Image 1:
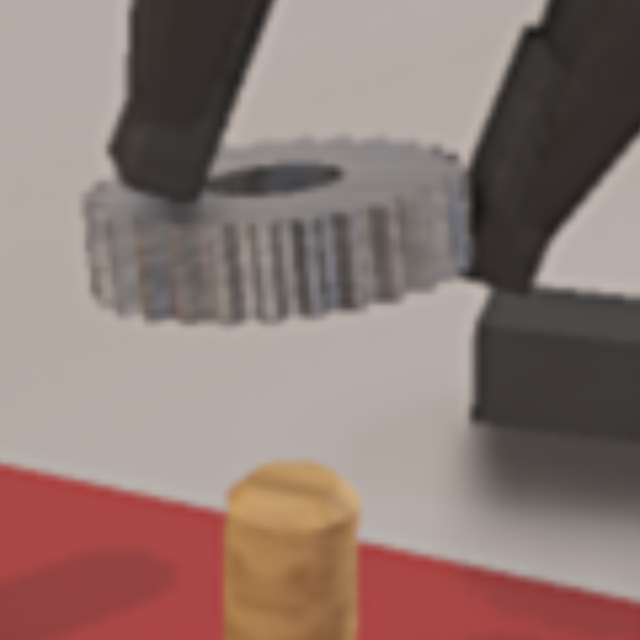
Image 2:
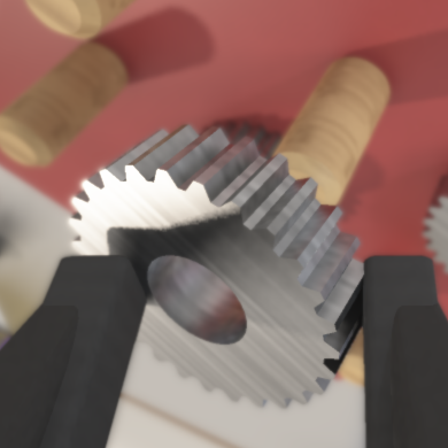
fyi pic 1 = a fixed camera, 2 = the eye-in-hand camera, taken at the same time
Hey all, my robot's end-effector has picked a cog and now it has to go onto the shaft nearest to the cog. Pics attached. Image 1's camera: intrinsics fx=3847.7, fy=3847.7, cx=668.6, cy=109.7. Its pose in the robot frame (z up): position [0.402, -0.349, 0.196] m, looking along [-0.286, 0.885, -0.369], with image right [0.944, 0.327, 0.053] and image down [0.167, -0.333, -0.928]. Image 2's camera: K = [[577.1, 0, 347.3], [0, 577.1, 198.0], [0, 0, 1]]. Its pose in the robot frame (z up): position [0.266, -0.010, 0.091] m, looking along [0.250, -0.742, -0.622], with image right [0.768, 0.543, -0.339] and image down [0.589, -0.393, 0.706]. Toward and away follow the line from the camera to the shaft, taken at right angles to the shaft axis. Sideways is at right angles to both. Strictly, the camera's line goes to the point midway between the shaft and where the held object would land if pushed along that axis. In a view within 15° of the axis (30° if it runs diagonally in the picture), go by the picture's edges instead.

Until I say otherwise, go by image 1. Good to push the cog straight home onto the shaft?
Not yet. Tilt the cog's back end 6° right and 10° to the near side, pivoting on its leading end. Move the cog 1 mm right and 7 mm to the near side. Then guide it straight on.
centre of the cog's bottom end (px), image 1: (282, 274)
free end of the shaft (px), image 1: (292, 481)
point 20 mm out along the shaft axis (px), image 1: (296, 271)
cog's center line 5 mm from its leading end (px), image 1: (277, 218)
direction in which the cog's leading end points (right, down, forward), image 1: [0.07, 0.97, 0.21]
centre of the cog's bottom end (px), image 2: (239, 252)
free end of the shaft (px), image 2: (298, 190)
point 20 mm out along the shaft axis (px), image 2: (234, 305)
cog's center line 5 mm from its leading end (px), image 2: (215, 280)
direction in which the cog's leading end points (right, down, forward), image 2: [0.40, -0.55, 0.74]
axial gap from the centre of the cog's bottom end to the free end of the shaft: 17 mm
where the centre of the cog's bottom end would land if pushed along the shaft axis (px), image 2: (296, 157)
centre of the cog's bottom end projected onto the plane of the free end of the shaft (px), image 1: (279, 446)
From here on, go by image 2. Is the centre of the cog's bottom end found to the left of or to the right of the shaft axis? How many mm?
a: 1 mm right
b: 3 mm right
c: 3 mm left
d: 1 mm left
c
